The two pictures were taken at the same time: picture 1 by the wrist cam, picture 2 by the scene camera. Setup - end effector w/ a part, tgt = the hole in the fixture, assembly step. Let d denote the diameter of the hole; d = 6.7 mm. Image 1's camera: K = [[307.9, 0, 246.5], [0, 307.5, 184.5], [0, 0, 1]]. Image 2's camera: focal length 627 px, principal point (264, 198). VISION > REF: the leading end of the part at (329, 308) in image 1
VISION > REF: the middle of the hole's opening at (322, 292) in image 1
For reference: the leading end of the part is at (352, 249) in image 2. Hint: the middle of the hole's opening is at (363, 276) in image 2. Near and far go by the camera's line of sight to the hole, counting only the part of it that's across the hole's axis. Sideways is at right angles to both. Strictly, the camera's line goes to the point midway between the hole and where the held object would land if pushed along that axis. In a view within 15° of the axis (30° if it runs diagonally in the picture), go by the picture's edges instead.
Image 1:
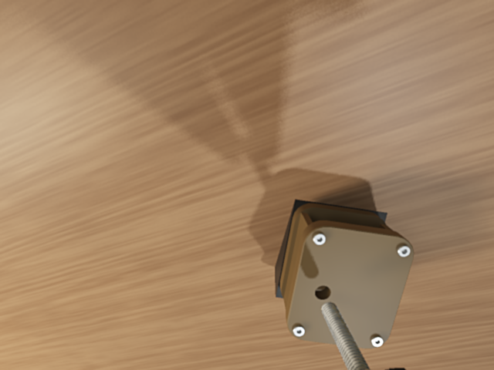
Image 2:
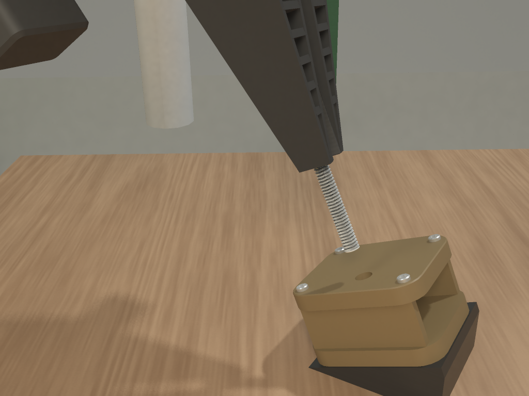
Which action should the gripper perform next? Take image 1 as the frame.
Tilt the part's rear end 2.5 degrees to the left, pivoting on its leading end. Move the part 0.7 mm away from the viewer. Then push it straight in.
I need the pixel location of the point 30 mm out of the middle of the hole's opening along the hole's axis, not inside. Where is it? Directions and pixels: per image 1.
(345, 346)
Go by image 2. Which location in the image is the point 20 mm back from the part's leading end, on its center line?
(333, 199)
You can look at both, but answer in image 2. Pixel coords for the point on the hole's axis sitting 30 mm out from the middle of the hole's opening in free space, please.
(337, 201)
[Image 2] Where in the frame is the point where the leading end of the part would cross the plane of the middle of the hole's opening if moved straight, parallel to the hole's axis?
(361, 276)
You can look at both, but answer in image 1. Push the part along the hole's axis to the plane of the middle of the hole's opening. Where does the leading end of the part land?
(322, 291)
